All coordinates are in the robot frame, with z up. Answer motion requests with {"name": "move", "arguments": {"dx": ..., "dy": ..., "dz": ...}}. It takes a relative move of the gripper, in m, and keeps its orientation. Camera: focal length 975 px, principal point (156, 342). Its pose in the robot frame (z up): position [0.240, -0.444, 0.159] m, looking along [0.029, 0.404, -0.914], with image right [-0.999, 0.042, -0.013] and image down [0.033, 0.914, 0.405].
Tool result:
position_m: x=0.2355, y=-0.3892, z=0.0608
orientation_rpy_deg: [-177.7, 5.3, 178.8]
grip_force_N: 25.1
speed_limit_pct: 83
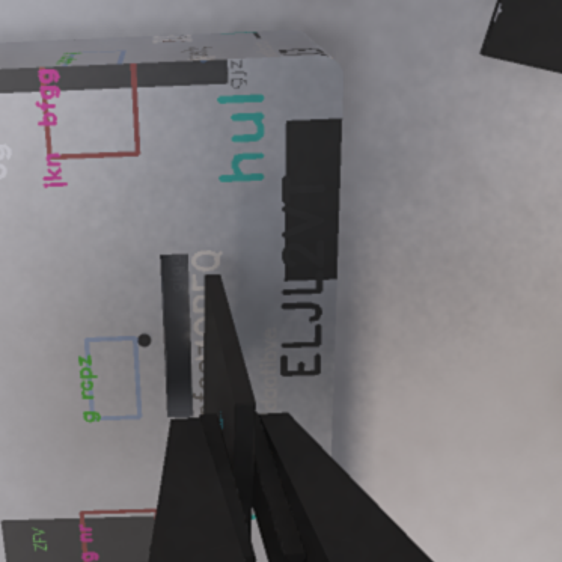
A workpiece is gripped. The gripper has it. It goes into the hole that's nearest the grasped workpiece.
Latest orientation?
[-177.7, 5.3, 178.8]
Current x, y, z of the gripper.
x=0.2355, y=-0.3892, z=0.0608
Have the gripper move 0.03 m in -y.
{"name": "move", "arguments": {"dx": 0.0000, "dy": -0.0300, "dz": 0.0000}}
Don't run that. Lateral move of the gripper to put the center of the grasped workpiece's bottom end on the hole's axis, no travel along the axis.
{"name": "move", "arguments": {"dx": 0.0045, "dy": 0.0025, "dz": 0.0000}}
